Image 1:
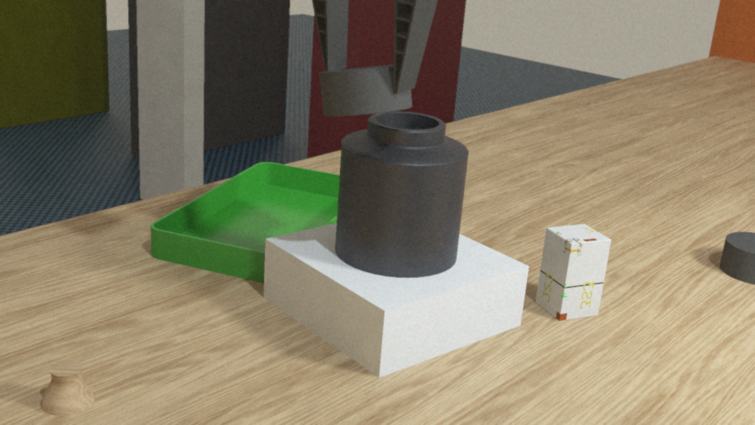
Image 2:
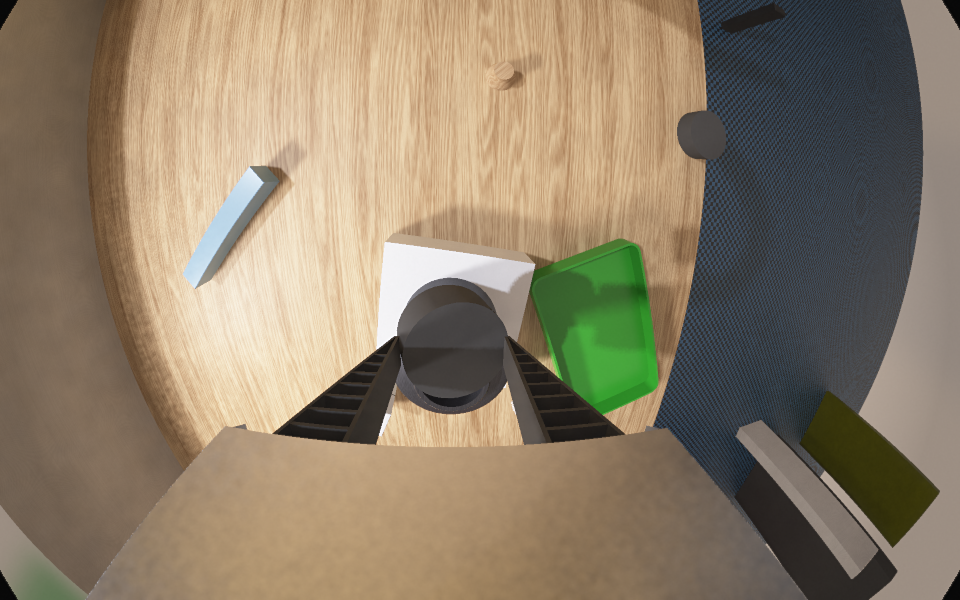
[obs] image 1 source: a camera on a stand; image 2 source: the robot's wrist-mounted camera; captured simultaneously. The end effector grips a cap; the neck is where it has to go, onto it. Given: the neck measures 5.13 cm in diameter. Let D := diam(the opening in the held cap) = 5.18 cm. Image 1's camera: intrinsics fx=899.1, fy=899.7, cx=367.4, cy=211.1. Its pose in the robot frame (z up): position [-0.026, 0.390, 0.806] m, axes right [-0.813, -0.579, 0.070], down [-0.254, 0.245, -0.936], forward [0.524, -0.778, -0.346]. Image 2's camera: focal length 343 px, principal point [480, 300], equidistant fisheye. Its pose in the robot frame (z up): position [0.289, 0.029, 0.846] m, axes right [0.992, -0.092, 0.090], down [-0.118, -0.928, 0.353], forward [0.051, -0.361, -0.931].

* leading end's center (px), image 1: [367, 111]
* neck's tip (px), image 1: [407, 120]
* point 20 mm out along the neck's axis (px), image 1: [409, 90]
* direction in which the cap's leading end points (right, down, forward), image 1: [0.10, 0.98, 0.18]
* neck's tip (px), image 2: [451, 382]
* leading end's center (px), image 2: [445, 330]
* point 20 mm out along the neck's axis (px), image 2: [452, 400]
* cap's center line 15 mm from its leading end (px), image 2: [451, 343]
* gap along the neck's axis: 13 mm
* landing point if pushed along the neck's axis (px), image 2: [445, 321]
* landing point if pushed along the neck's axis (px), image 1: [366, 132]
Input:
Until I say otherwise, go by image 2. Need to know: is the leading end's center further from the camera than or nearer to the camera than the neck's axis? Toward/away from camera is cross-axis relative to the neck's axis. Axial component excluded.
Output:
nearer
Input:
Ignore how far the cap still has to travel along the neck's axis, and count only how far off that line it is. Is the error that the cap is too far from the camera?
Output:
No
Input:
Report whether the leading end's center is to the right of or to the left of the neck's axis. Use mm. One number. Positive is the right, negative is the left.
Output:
-3
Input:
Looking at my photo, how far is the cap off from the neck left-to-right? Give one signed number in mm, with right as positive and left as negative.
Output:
-3 mm
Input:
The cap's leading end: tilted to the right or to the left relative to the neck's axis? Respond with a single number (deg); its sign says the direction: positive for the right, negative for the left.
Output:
-14
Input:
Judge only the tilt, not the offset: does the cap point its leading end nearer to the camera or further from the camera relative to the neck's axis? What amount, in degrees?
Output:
nearer, 1°
